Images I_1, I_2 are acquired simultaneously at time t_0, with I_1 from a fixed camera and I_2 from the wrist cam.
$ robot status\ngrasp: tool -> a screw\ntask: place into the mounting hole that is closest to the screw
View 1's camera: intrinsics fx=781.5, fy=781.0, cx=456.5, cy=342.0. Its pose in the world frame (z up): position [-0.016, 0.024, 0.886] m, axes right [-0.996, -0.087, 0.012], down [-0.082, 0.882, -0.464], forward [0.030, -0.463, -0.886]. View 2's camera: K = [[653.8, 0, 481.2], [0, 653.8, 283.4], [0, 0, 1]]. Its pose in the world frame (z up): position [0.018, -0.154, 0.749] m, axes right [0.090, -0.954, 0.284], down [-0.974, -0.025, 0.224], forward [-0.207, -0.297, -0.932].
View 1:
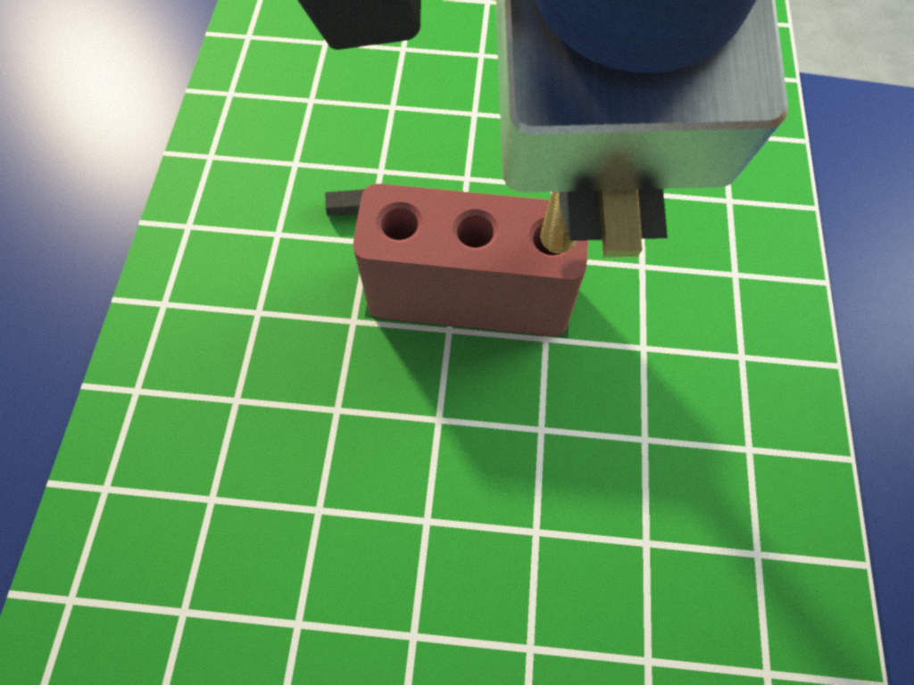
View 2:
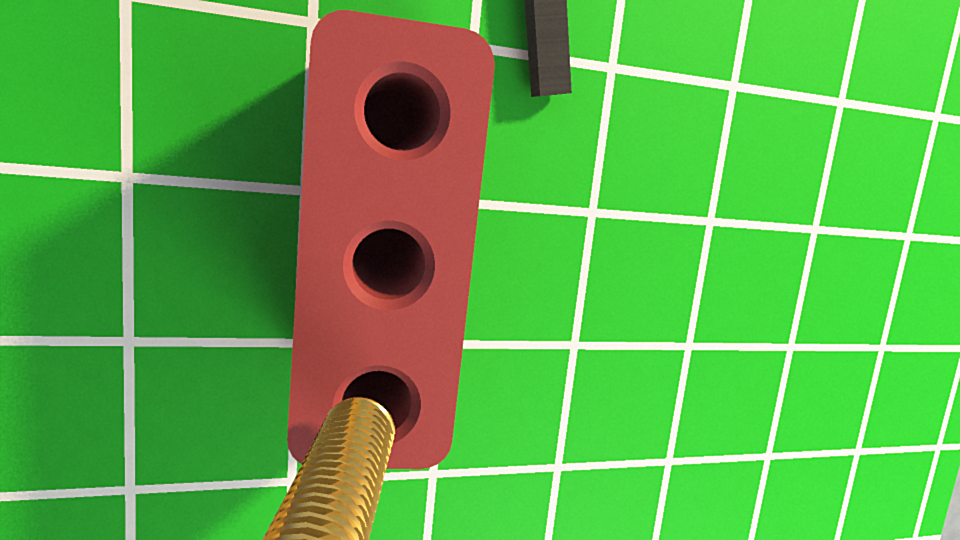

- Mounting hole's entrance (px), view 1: (552, 236)
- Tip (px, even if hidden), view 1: (558, 236)
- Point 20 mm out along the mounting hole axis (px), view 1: (557, 212)
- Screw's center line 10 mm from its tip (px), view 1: (561, 228)
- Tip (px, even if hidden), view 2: (359, 429)
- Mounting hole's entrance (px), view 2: (377, 406)
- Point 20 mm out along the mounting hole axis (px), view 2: (381, 446)
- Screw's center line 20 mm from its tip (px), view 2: (342, 474)
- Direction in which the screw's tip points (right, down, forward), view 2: [-0.02, -0.21, 0.98]
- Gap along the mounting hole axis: 7.5 mm
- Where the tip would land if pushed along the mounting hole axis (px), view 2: (359, 415)
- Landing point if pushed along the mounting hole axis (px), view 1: (556, 245)
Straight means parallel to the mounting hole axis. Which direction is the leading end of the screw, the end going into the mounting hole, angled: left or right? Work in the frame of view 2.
right
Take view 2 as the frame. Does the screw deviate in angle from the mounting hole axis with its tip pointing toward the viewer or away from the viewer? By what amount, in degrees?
1 deg away
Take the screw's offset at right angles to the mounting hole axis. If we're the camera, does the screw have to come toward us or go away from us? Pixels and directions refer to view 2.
toward us
